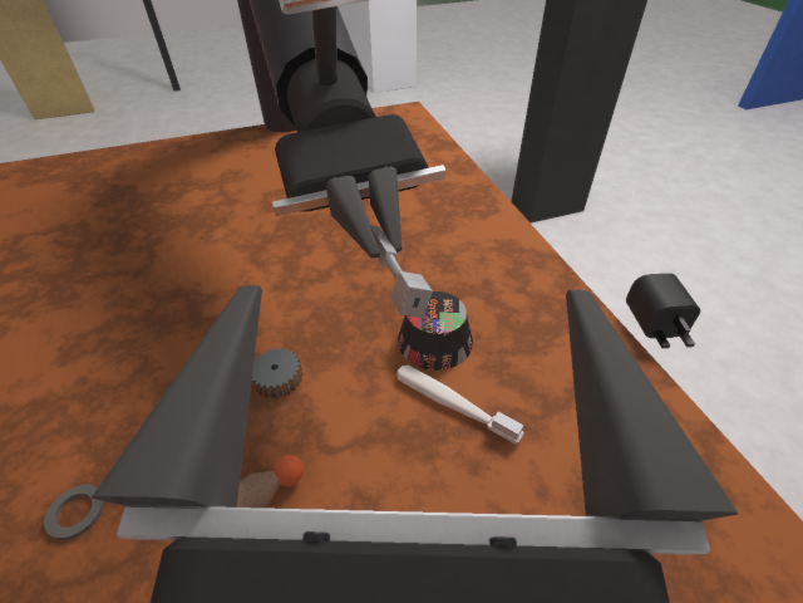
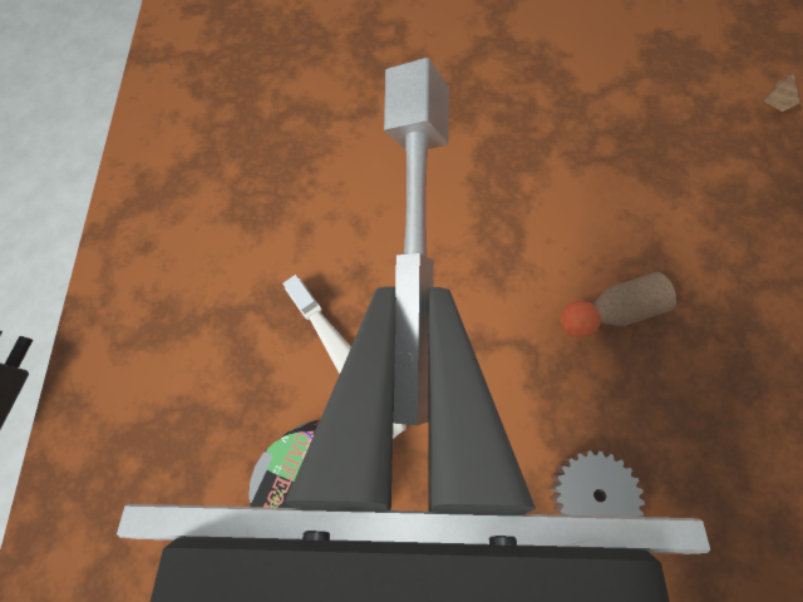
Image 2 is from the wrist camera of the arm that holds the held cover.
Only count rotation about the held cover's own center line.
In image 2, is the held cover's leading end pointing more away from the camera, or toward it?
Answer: Away

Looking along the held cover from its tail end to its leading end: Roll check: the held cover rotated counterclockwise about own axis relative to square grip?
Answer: Yes

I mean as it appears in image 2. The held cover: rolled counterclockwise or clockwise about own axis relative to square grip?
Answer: Counterclockwise

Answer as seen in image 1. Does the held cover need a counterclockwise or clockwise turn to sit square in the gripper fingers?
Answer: Counterclockwise
